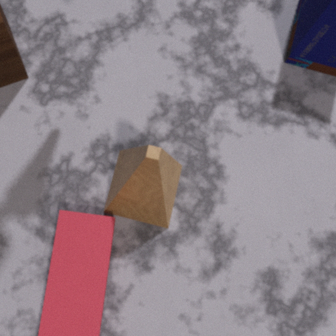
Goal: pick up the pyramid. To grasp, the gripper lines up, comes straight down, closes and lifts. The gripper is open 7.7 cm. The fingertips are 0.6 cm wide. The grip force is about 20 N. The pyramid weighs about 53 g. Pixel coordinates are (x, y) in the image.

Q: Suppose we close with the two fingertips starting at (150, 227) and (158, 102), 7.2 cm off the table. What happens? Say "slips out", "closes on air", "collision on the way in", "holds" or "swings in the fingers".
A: holds
